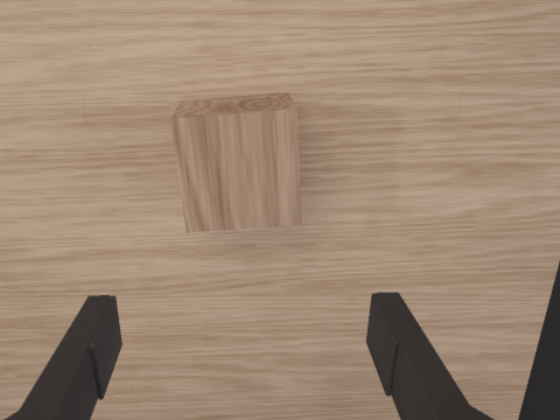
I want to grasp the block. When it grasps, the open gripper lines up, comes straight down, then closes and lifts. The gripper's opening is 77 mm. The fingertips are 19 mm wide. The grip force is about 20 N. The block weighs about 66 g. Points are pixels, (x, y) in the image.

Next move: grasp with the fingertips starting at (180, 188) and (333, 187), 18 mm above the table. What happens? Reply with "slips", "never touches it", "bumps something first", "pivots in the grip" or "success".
success
